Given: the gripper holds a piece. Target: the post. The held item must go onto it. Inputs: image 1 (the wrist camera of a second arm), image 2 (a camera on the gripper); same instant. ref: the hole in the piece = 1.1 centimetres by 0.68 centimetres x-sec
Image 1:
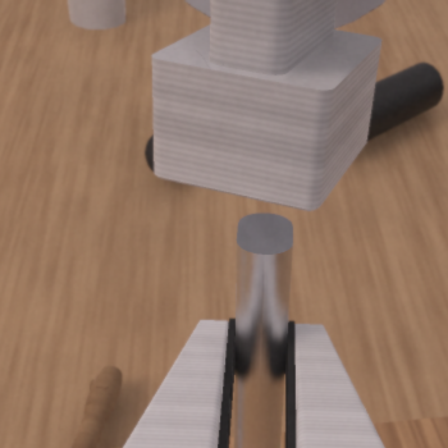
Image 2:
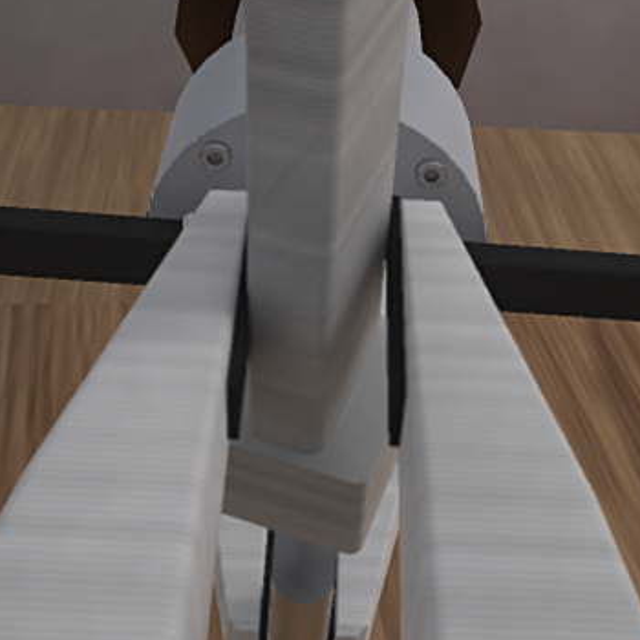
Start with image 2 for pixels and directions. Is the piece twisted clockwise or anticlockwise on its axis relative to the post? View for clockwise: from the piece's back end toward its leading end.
clockwise

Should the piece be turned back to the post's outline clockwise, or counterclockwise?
counterclockwise

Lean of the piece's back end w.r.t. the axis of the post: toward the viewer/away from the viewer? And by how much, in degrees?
0°

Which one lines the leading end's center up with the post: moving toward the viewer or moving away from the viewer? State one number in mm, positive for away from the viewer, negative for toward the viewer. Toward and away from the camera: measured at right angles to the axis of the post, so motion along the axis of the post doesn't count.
-5.2

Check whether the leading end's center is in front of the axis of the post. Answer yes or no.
no

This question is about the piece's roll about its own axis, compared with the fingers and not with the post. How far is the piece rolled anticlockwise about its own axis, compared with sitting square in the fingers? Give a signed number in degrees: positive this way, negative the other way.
-18

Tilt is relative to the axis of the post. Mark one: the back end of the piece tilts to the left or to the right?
left

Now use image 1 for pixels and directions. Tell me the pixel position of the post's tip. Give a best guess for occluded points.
[265, 232]

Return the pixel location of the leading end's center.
[267, 158]

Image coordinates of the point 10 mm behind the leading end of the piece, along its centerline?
[275, 57]

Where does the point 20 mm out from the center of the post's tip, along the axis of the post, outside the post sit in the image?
[271, 54]

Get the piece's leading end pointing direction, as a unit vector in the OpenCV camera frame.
[-0.09, 0.79, 0.61]

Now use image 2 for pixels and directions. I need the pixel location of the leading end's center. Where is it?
[313, 451]

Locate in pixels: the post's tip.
[304, 558]

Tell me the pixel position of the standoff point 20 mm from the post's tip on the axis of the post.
[317, 434]

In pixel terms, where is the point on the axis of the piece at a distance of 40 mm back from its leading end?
[329, 121]

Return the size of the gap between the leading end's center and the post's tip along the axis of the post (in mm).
11.1 mm

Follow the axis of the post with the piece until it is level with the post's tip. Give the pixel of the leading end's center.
[306, 517]

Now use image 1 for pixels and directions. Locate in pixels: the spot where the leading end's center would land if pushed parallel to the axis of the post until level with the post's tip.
[264, 253]

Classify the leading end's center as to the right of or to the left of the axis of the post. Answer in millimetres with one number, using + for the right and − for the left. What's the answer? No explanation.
0.0
